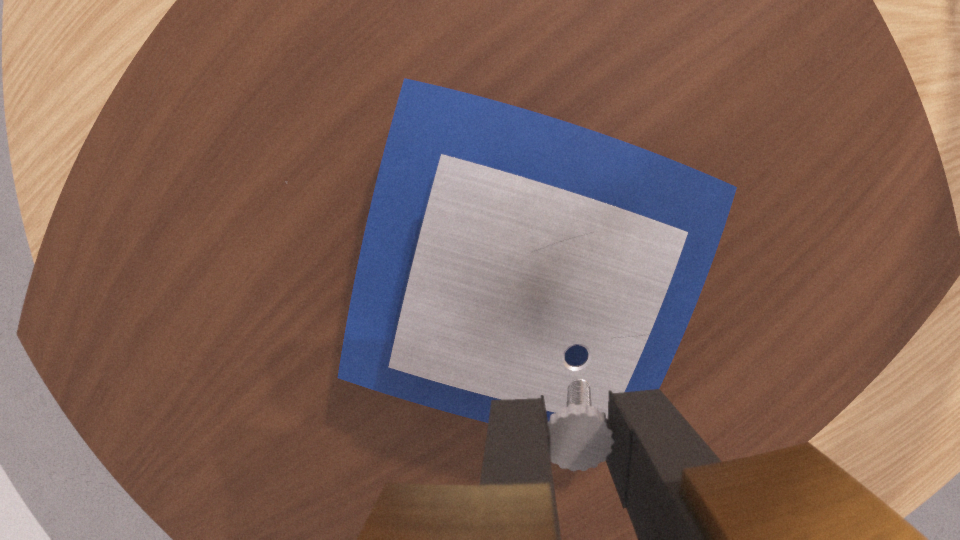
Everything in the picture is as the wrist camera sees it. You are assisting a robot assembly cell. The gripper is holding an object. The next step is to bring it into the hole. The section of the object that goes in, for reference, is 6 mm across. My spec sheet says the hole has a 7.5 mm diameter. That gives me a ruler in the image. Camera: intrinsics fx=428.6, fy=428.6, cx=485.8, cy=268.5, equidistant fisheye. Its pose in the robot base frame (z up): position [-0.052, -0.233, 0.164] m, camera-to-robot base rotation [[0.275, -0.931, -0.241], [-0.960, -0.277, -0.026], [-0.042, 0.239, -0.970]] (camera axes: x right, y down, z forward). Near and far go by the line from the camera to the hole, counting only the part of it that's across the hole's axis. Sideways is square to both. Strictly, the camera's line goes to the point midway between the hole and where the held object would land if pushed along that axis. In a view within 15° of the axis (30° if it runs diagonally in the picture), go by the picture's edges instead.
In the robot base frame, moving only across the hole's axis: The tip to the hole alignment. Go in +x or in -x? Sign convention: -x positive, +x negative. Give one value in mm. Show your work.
Move right ≈ 2.2 mm, along [0.60, -0.80, 0.00]
Move away from the camera ≈ 2.5 mm, along [-0.80, -0.60, 0.00]
x: 2.2 × 0.6 + 2.5 × -0.8 = -0.7 mm
Answer: +0.7
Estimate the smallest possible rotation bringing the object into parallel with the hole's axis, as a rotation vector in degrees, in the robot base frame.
[10, -1, 0]
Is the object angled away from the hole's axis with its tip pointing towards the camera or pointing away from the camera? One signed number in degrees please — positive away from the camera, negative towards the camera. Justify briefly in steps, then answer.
Tip at [579, 388]
20 mm back along its center line: [578, 428]
If it were straight, that would be at [592, 433]
The difference has a component of 8.8 px towards the camera
At about 3.62 px/mm, that's 8.8 / 3.62 = 2.4 mm
Its rear end leans asin(2.4 / 20) = 7° that way, so its tip points away from the camera
Answer: +7
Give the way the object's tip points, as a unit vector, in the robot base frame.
[-0.02, -0.17, -0.98]
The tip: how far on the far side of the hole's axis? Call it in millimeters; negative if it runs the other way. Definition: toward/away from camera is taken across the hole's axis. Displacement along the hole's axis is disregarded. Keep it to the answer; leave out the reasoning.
-2.5
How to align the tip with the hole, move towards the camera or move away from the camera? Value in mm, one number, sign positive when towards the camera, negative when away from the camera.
-2.5
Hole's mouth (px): [576, 357]
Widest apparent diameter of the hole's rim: 25 px
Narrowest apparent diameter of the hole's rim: 22 px
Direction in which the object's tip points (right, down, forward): [0.20, -0.17, 0.96]
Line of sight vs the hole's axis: 27°
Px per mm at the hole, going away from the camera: 2.9
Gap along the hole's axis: 21.9 mm
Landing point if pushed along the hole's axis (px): [567, 352]
